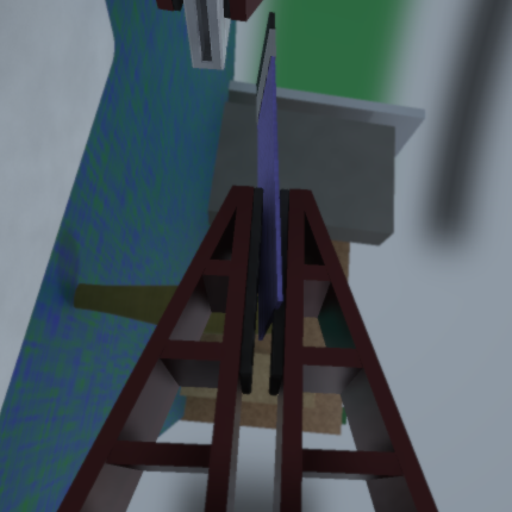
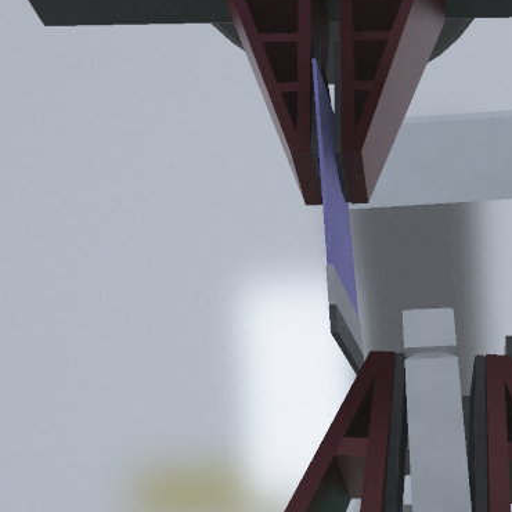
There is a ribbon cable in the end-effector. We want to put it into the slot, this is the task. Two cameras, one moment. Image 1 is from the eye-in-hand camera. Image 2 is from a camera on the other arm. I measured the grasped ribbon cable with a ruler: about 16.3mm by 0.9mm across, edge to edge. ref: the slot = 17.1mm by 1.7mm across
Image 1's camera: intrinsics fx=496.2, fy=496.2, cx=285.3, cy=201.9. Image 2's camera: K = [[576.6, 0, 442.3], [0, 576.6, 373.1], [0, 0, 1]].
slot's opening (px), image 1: (203, 24)
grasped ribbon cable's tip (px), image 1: (264, 50)
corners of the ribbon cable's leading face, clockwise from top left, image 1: (269, 11), (274, 12), (261, 83), (256, 83)
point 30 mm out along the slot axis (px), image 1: (177, 172)
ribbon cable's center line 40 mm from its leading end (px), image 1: (268, 261)
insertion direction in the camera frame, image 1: [0.03, -0.86, 0.51]
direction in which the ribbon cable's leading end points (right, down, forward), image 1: [-0.03, -0.86, 0.51]
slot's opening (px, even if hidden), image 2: (427, 348)
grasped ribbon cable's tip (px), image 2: (350, 358)
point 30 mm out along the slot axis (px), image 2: (415, 170)
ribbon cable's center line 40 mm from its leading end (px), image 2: (331, 138)
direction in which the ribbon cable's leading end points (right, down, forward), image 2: [0.14, 0.91, -0.39]
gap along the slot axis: 1.0 mm
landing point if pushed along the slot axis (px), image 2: (350, 365)
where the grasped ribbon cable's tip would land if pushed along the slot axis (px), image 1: (265, 46)
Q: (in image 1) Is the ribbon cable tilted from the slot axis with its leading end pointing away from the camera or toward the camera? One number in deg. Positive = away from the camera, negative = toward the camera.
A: 1
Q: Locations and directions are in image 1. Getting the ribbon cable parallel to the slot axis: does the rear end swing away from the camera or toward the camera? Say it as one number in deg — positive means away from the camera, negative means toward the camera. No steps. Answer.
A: 1
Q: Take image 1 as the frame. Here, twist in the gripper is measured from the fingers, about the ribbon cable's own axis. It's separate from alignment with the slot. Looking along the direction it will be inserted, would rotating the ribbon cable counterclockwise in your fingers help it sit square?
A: Yes
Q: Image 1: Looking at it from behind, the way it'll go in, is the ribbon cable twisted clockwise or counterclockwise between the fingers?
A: clockwise
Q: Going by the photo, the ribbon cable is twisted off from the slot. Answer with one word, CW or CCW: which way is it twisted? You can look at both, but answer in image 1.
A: CW
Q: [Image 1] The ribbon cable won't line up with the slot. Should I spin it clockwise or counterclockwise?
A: Spin it 7° counterclockwise.
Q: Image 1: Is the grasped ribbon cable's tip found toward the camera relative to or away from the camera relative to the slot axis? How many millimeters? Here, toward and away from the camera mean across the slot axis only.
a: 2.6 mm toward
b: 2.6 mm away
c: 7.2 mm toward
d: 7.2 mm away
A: b
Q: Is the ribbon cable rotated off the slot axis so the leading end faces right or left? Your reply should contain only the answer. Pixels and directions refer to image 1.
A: left
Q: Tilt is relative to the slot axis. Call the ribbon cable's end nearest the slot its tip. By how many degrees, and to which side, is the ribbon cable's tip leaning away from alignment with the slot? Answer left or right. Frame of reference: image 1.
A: 4 degrees, left
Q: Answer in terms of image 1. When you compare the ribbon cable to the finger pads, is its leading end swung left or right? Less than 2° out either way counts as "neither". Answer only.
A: left
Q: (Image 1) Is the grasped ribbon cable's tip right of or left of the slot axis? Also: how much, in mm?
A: right, 10.9 mm
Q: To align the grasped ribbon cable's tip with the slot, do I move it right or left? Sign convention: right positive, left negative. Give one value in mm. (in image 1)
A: -10.9
